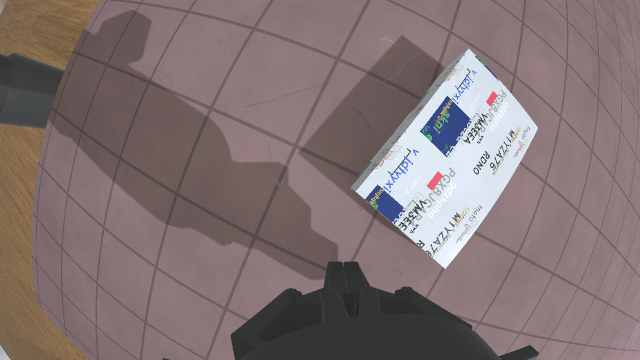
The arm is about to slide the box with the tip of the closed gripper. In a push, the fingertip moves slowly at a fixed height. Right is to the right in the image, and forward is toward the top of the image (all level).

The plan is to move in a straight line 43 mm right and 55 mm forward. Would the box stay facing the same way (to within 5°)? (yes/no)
yes
